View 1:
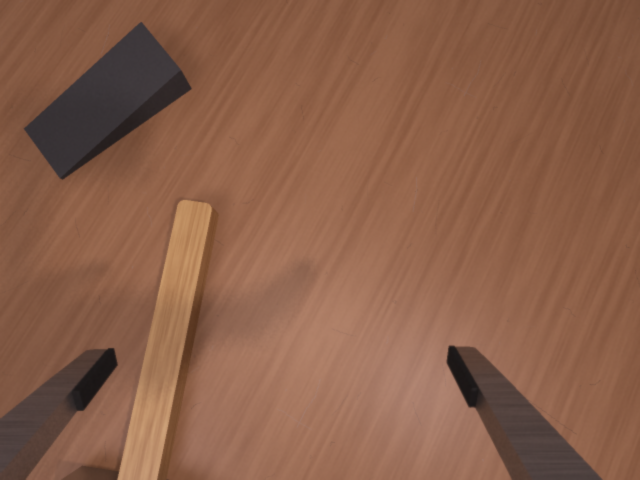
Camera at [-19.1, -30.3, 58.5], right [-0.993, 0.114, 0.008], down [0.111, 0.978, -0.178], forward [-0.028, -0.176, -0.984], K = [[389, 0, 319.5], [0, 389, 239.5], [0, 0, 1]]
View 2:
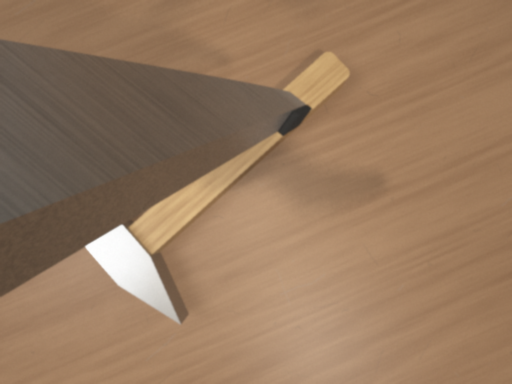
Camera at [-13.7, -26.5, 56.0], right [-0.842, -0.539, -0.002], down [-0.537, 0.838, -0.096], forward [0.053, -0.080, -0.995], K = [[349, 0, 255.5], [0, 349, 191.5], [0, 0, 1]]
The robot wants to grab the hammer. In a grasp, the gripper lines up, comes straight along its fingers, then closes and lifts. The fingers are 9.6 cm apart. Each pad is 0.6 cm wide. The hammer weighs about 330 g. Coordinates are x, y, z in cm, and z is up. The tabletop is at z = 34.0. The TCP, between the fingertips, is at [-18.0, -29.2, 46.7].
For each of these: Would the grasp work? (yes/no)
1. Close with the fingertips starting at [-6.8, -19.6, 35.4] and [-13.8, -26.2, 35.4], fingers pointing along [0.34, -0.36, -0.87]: yes
